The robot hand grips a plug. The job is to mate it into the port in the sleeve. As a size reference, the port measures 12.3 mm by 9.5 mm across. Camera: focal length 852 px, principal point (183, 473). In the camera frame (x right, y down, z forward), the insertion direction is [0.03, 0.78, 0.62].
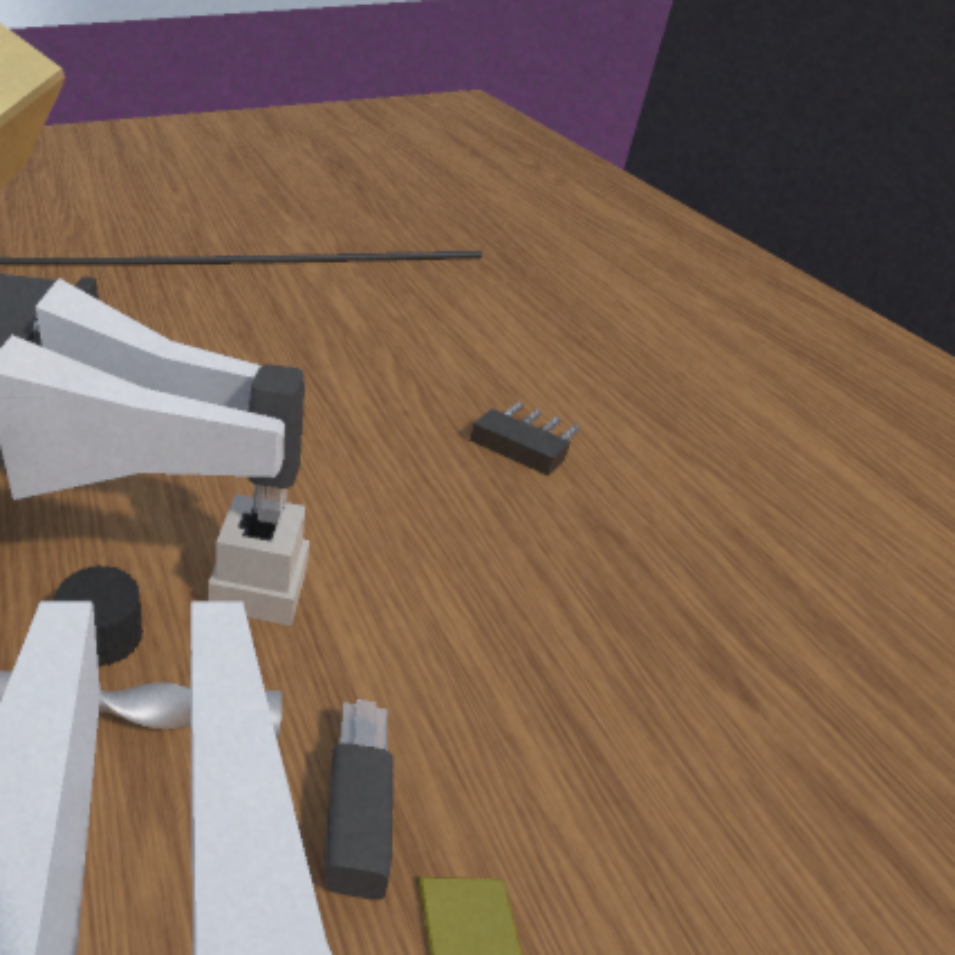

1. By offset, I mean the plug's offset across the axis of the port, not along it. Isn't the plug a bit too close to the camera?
No

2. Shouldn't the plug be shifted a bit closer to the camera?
Yes

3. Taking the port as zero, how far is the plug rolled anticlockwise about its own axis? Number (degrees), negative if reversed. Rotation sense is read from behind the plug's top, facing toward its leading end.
0.0
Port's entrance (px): (261, 523)
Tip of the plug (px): (272, 510)
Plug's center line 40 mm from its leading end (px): (276, 401)
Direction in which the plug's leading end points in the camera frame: [0.03, 0.79, 0.61]
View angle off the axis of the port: 48.2°
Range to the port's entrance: 26.5 cm
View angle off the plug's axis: 50.0°
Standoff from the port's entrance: 2.6 mm
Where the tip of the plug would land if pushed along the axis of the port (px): (272, 517)
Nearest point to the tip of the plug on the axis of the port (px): (262, 517)
